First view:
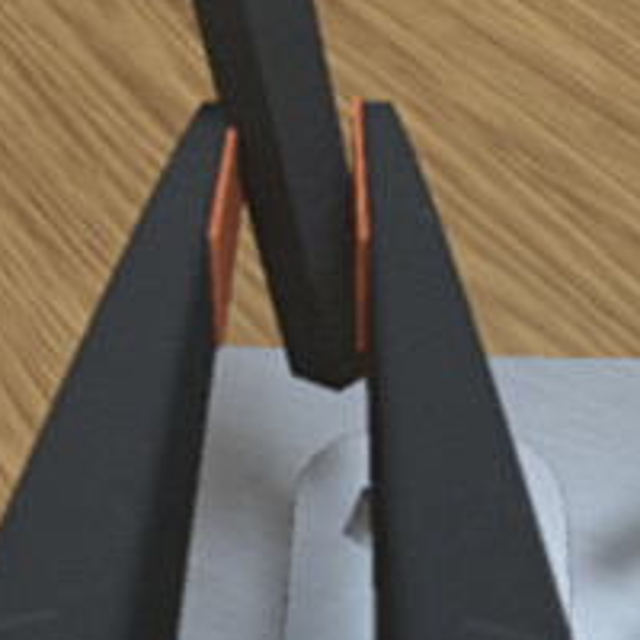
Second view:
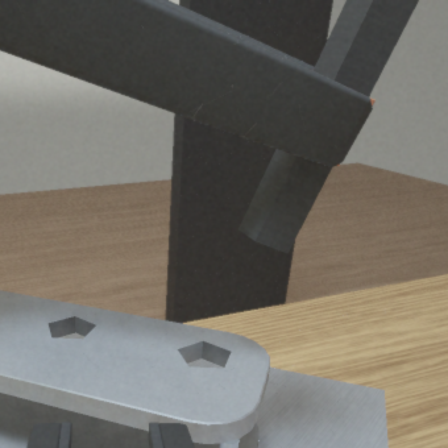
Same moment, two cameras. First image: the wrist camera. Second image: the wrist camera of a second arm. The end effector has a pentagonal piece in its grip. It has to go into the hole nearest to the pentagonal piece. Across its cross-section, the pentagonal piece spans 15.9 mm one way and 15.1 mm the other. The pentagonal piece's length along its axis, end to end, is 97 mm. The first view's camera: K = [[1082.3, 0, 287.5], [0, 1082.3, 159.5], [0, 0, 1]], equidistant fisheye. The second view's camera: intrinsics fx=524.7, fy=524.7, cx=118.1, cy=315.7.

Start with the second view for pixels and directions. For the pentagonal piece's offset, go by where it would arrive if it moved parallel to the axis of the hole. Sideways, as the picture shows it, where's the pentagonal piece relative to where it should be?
Too far right

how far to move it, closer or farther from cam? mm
closer, 7.9 mm

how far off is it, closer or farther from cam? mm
farther, 7.9 mm

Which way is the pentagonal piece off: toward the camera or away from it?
Away from the camera, 7.9 mm.

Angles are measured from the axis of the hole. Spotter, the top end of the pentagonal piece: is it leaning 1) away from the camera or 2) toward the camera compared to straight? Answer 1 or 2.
1

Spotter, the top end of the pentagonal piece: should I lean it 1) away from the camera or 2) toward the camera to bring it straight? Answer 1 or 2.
2

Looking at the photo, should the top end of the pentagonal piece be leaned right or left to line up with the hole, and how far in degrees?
Left, 19°

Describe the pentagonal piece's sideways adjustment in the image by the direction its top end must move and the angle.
Left, 19°
